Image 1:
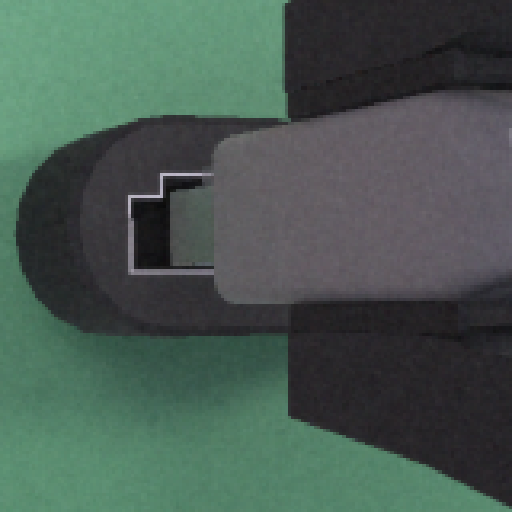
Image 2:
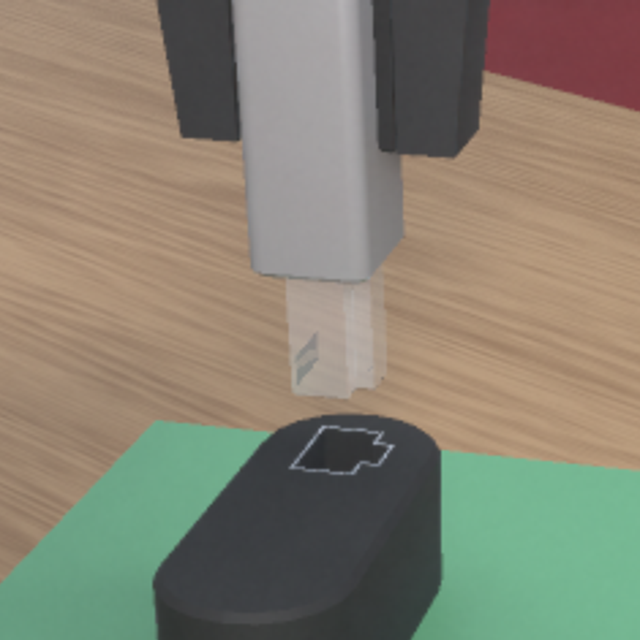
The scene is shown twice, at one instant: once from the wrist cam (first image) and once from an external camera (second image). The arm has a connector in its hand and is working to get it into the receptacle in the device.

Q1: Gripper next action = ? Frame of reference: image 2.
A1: It's lined up and straight, so slide it straight in.
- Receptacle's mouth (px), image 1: [189, 234]
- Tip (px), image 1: [226, 229]
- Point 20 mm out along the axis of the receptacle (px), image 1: [278, 222]
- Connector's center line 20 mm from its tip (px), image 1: [329, 218]
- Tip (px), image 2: [335, 378]
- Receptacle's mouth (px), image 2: [337, 450]
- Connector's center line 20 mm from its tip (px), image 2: [326, 213]
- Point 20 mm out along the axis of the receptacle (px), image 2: [331, 289]
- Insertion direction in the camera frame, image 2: [-0.03, 0.87, 0.48]
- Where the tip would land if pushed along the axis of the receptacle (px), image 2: [338, 450]
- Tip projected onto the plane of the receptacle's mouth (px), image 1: [188, 234]
